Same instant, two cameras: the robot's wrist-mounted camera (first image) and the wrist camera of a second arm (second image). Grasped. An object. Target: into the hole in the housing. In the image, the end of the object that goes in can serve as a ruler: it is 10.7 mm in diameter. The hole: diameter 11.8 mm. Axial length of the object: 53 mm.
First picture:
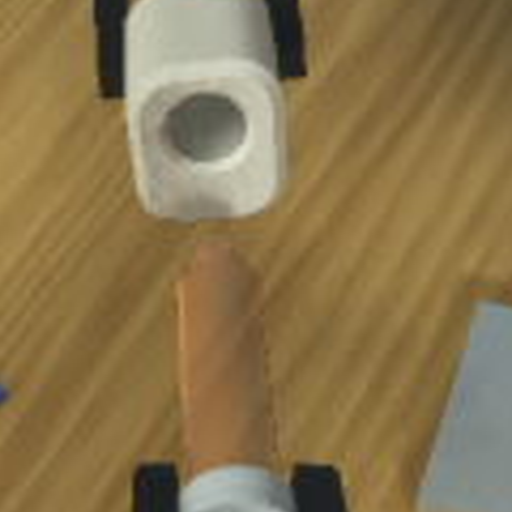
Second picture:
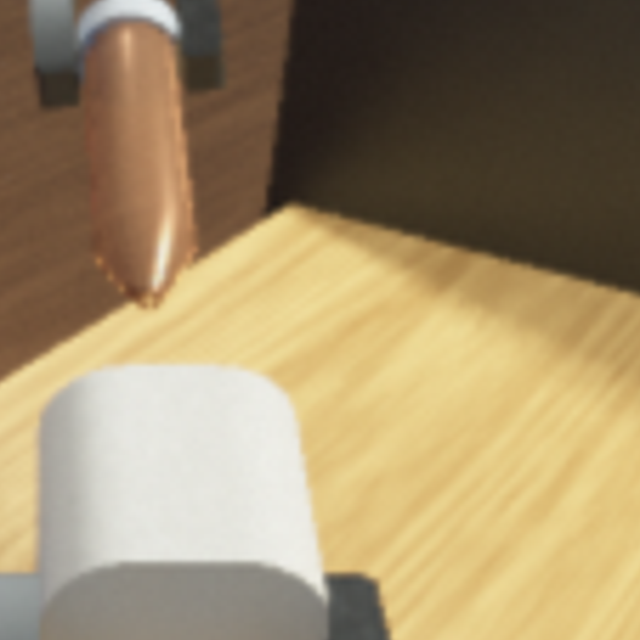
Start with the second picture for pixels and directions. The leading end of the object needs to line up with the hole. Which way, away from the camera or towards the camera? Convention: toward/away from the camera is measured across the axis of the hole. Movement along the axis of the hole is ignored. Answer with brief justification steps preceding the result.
The second picture: leading end at (148, 301), hole at (161, 445)
The first picture: leading end at (215, 244), hole at (207, 133)
Let g be the gap along the axis, d the offset away from the second picture's camera, and s the offset to the right in the second picture
s ≈ 0.0 mm
In the second picture it looks 14.8 mm out along the axis: 0.67 g - 0.75 d = 14.8
In the first picture it looks 14.7 mm out along the axis: 0.54 g + 0.84 d - 0.09 s = 14.7
Solving: g = 24.2 mm, d = 1.9 mm
So: Towards
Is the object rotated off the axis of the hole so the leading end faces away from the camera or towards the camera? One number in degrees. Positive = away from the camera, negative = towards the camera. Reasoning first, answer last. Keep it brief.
Leading end at (148, 301)
50 mm back along its center line: (128, 52)
If it were straight, that would be at (127, 53)
The difference has a component of 1.1 px towards the camera
At about 7.27 px/mm, that's 1.1 / 7.27 = 0.2 mm
Its rear end leans asin(0.2 / 50) = 0° that way
So: 0
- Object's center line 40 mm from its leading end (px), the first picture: (232, 456)
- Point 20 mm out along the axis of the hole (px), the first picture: (214, 213)
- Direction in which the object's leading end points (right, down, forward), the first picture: [0.00, -0.67, 0.74]
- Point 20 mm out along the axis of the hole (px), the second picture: (150, 312)
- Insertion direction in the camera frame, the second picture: [0.00, 0.67, -0.74]
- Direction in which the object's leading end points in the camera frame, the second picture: [0.00, 0.67, -0.74]
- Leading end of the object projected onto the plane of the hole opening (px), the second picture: (163, 461)
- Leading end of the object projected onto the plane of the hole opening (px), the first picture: (207, 144)
